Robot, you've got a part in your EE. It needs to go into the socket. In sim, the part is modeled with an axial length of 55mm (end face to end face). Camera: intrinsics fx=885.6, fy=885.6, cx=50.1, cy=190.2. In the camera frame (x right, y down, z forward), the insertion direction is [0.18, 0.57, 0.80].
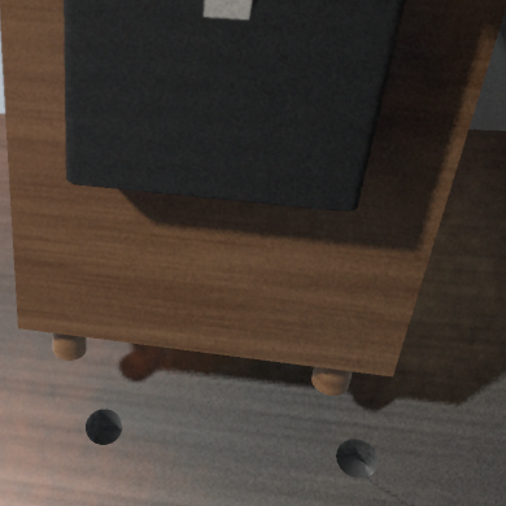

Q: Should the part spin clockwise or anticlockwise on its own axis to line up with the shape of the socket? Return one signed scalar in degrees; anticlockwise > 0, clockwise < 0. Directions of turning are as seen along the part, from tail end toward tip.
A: -2
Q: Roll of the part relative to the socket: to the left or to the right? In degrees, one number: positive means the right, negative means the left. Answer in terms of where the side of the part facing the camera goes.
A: +2
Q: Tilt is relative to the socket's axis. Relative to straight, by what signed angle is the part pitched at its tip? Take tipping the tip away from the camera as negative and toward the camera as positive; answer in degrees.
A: +18°
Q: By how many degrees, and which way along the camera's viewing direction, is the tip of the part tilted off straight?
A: 18° toward the camera
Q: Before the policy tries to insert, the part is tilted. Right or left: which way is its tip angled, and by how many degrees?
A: Left, 8 degrees
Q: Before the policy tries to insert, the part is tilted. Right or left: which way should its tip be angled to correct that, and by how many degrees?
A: Right, 8 degrees
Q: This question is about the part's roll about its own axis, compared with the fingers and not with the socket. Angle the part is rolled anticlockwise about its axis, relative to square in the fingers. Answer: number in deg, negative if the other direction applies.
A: 0
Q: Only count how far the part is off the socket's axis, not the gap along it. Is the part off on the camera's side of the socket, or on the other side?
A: the other side
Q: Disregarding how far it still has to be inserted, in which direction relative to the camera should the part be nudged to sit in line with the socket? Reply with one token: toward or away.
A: toward
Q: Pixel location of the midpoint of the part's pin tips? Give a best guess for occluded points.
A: (196, 367)
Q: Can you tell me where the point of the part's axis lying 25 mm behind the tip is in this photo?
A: (214, 202)
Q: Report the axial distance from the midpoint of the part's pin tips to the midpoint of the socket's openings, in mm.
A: 9.2 mm
